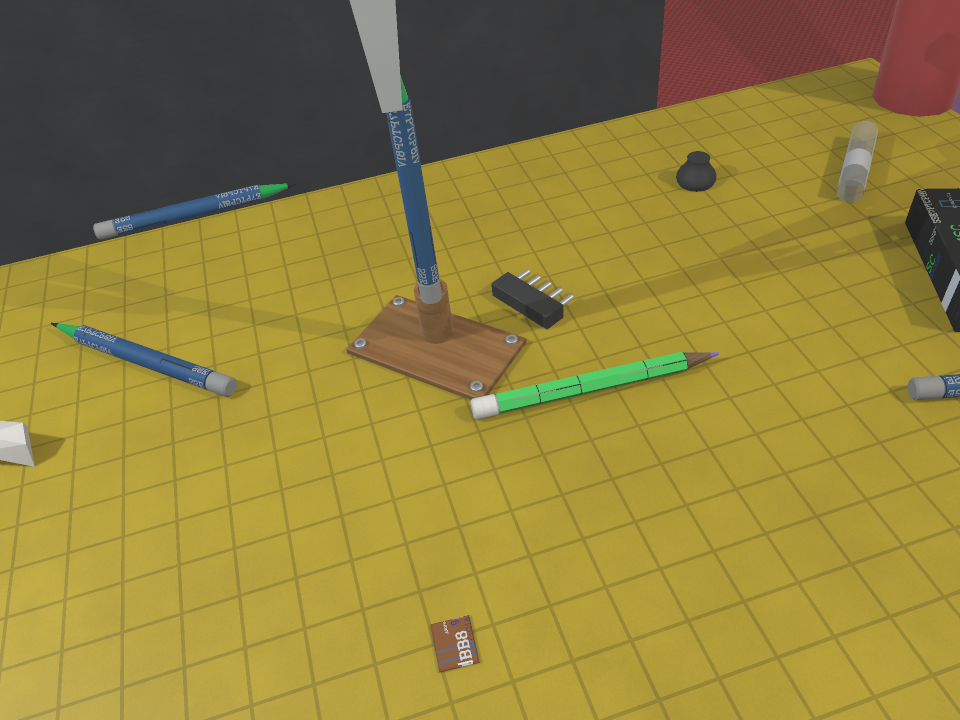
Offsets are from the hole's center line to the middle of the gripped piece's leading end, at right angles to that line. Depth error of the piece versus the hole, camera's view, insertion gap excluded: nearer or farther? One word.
nearer
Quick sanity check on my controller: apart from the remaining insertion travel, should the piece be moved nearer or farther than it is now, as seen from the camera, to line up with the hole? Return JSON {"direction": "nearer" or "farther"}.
{"direction": "farther"}
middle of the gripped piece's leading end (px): (431, 298)
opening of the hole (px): (430, 288)
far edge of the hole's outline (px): (429, 279)
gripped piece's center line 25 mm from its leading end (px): (424, 257)
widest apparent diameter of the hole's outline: 26 px
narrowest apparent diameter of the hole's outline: 17 px
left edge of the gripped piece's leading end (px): (423, 299)
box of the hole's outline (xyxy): [417, 279, 443, 296]
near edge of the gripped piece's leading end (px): (432, 304)
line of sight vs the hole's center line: 50°
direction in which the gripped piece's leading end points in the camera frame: [0.09, 0.70, 0.71]
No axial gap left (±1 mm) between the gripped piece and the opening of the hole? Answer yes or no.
yes
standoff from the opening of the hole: 0.2 mm
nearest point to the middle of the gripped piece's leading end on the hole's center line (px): (430, 287)
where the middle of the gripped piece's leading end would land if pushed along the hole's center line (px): (431, 298)
